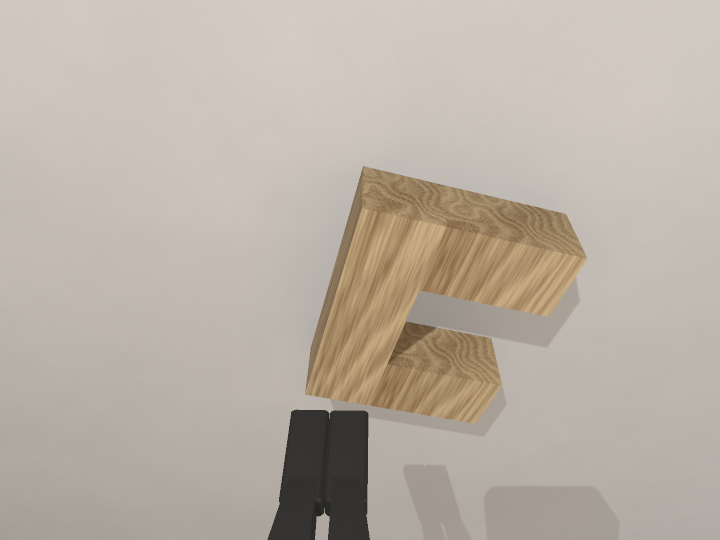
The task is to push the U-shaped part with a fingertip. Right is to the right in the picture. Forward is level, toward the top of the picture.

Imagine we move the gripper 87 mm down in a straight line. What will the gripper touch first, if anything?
The U-shaped part
